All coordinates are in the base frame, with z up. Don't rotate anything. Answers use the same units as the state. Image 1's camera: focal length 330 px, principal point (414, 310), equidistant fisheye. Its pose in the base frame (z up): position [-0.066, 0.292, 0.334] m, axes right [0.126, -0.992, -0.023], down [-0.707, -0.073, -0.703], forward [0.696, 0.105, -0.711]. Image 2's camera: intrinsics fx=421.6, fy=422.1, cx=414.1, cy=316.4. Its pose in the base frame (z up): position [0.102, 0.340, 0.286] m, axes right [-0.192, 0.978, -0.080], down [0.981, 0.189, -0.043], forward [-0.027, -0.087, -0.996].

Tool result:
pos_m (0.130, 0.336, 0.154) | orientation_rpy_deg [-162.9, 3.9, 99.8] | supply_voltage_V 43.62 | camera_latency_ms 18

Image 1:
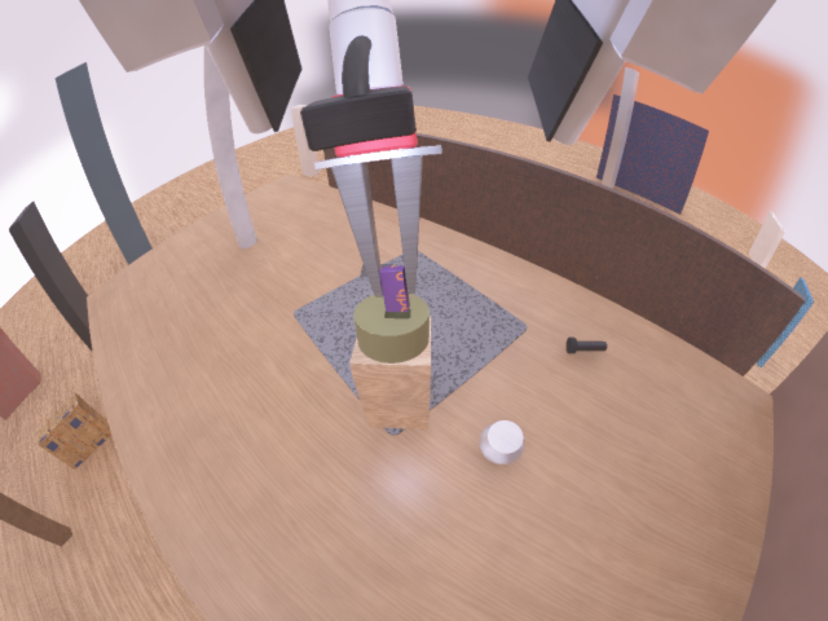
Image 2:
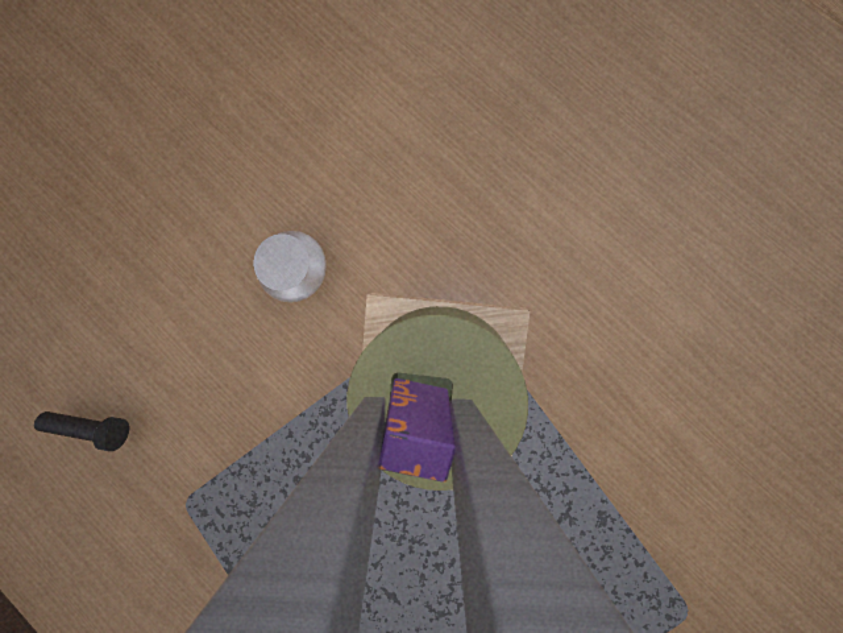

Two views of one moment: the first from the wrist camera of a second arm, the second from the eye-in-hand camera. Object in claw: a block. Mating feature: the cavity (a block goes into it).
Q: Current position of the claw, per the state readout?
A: (0.130, 0.336, 0.154)
